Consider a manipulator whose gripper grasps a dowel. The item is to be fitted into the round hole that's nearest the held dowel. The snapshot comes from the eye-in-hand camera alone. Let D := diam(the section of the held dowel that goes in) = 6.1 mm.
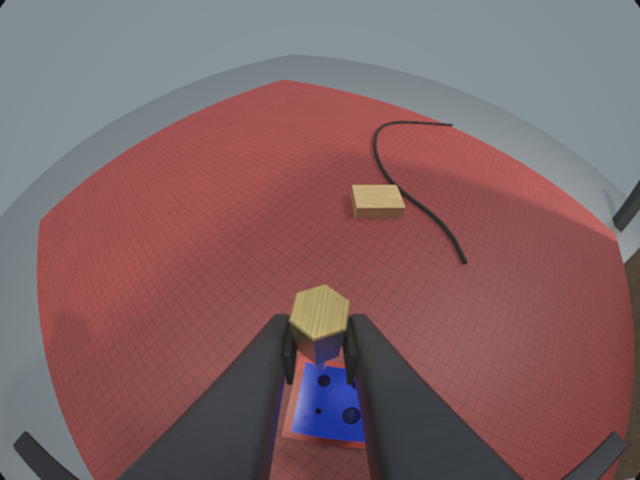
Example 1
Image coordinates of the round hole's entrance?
[324, 380]

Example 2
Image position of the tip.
[320, 365]

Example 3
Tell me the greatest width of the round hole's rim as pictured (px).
13

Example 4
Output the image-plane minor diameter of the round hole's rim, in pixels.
12

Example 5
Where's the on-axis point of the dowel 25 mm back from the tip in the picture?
[320, 353]

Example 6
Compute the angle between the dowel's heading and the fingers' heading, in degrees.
55

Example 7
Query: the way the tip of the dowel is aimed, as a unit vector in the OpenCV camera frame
[0.00, 0.66, 0.75]

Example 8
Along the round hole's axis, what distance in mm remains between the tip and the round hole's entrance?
Hard to tell from nearly end-on: probably 16 to 32 mm. A look from the side would settle it.

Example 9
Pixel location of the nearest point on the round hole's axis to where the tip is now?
[324, 375]

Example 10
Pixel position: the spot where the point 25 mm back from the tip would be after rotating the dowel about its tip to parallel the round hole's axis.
[320, 355]

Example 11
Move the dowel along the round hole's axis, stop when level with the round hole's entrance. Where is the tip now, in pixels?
[319, 372]

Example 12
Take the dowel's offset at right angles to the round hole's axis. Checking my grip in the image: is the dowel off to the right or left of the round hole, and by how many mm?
Left, 2.4 mm

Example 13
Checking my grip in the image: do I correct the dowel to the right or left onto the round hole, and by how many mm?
Right, 2.4 mm

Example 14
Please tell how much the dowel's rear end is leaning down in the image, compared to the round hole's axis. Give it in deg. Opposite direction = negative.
-2

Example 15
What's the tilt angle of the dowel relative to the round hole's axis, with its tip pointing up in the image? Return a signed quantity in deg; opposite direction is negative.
-2

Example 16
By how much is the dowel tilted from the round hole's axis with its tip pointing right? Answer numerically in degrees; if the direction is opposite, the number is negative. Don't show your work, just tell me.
0

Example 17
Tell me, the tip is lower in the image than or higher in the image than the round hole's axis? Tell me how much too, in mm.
5.5 mm higher

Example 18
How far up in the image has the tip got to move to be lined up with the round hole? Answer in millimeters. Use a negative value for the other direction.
-5.5
